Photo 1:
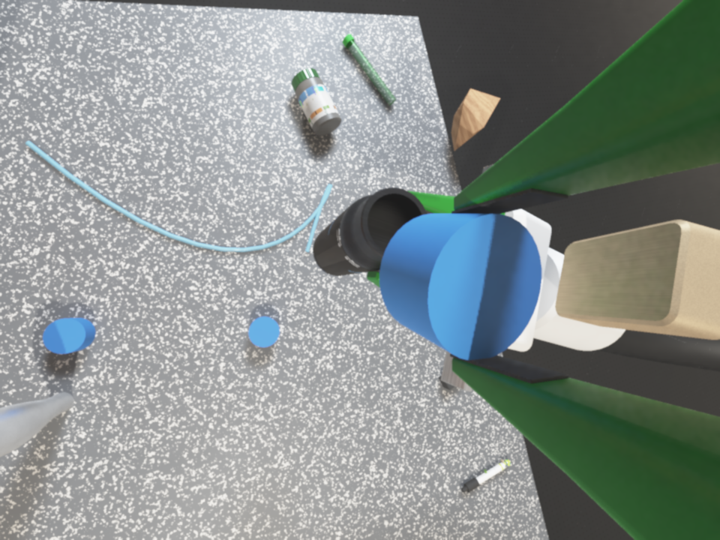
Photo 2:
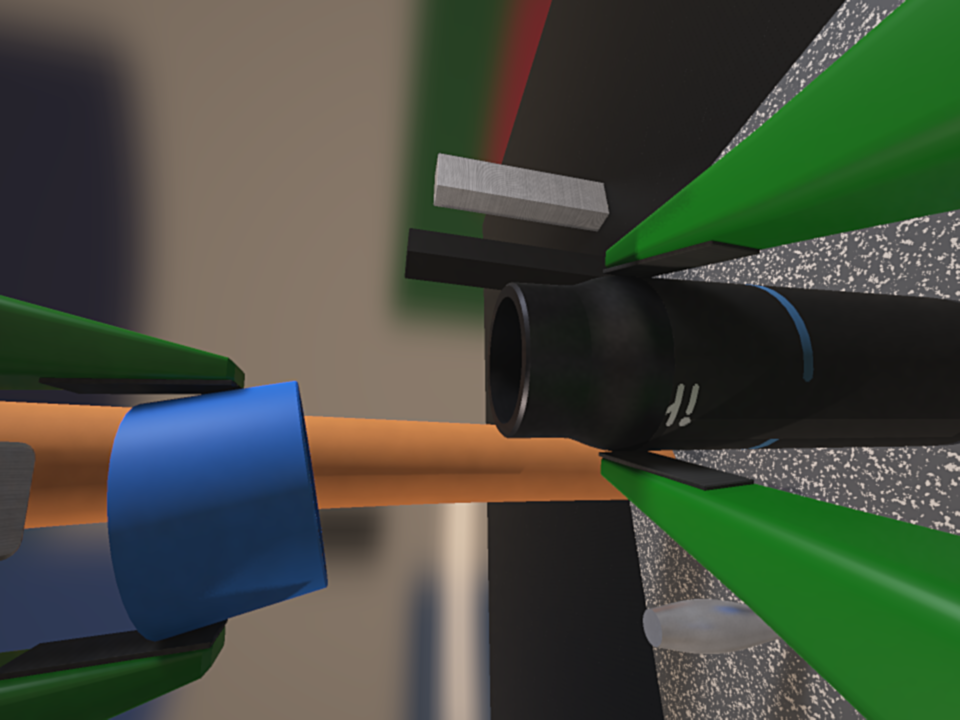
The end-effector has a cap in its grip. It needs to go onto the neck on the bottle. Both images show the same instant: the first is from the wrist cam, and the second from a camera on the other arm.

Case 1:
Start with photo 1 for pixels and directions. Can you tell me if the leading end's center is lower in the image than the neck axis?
yes
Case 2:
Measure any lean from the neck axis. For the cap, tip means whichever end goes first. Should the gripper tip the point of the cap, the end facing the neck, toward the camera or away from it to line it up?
Away from it
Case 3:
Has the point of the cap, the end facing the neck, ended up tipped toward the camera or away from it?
Toward the camera
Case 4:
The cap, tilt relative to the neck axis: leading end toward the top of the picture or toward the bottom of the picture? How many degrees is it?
up, 13°
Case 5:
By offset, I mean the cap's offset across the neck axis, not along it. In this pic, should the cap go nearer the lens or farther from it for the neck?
Farther
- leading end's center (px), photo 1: (431, 273)
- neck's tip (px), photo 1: (396, 223)
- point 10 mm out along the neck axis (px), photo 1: (406, 218)
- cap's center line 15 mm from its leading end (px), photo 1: (466, 282)
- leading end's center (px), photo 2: (312, 479)
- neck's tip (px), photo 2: (503, 360)
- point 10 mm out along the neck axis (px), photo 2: (453, 358)
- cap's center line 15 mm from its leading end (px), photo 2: (216, 501)
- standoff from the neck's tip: 34.8 mm
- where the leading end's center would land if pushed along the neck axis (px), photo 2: (502, 474)
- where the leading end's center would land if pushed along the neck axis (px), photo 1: (388, 276)
